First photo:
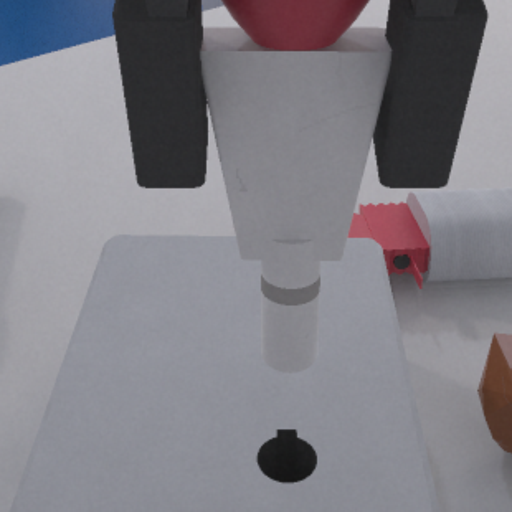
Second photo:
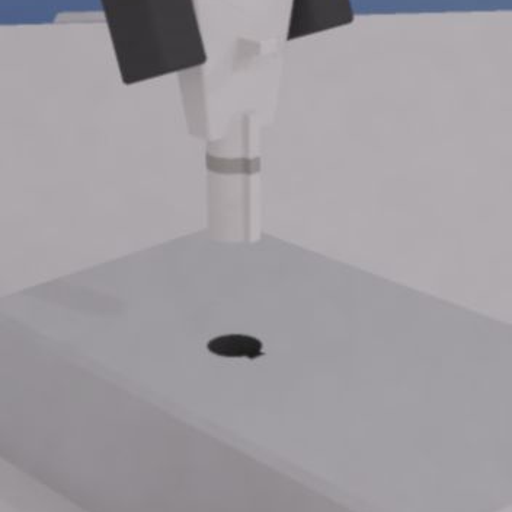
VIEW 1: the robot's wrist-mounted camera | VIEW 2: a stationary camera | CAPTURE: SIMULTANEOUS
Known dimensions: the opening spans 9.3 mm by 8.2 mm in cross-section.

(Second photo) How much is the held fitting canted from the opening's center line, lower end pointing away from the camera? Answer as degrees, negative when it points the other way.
-0.1
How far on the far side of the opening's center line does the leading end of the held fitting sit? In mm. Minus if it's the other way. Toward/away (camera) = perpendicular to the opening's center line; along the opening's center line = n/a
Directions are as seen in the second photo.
0.0
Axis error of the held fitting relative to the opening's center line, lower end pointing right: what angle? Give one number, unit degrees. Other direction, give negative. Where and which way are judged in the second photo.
-0.2
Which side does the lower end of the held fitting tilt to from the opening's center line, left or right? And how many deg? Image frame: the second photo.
0.2 degrees left
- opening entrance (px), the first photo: (287, 458)
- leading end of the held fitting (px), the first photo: (289, 354)
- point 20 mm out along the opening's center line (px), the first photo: (289, 338)
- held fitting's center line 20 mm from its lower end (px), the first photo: (291, 217)
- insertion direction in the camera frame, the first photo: [0.00, 0.92, 0.39]
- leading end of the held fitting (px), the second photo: (232, 234)
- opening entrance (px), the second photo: (234, 345)
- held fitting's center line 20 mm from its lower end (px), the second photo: (231, 98)
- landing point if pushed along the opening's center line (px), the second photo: (234, 345)
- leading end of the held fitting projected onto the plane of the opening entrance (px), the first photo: (287, 458)
